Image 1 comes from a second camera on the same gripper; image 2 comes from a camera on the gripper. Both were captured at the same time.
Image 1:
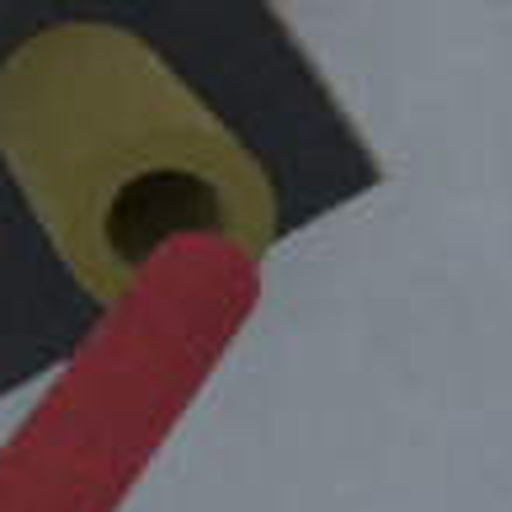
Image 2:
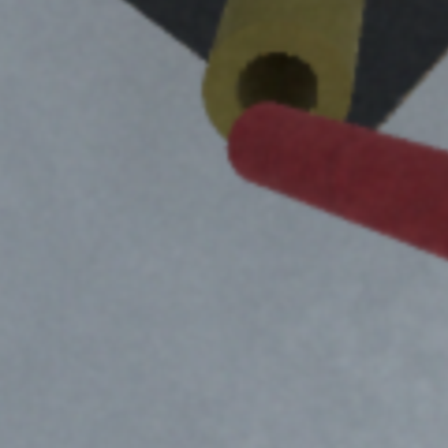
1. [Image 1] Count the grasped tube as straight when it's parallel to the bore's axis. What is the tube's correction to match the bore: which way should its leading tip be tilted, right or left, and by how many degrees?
Left, 30 degrees
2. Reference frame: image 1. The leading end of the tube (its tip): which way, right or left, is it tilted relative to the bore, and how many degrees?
Right, 30°
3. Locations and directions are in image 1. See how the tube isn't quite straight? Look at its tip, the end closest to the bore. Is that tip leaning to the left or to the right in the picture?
Right
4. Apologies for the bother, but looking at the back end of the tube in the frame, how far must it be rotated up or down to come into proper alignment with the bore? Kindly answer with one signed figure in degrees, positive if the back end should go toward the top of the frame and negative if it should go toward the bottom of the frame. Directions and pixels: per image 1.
+12°
